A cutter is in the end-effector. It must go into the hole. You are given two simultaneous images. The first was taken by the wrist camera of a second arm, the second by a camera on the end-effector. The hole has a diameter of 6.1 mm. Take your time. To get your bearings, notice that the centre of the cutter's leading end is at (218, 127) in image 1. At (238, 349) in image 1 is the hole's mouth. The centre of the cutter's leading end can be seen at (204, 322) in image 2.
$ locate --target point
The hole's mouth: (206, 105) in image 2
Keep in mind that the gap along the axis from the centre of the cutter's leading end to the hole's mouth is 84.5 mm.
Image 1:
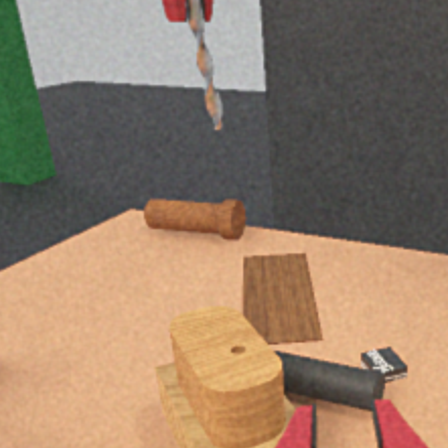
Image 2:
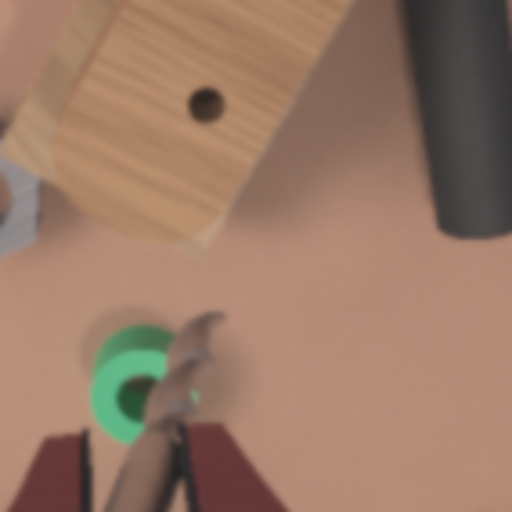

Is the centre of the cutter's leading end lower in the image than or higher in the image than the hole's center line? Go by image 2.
Lower
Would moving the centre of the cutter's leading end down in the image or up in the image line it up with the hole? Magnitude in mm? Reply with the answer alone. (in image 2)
Up, 3.6 mm
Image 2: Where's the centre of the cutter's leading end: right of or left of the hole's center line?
Left
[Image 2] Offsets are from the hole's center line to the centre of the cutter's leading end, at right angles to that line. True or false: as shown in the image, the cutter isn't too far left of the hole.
False
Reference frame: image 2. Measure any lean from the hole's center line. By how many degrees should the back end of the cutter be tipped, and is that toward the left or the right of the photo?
8.7°, toward the right.
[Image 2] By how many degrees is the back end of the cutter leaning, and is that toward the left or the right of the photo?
8.7°, toward the left.
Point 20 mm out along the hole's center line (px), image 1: (233, 303)
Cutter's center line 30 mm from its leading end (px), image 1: (196, 24)
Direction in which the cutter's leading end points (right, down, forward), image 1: [0.10, 0.83, 0.56]
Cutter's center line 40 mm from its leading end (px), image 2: (139, 506)
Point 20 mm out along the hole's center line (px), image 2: (210, 136)
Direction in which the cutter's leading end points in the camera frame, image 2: [0.18, -0.24, 0.95]
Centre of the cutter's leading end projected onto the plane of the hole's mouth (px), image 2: (190, 127)
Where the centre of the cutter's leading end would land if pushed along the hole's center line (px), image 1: (241, 355)
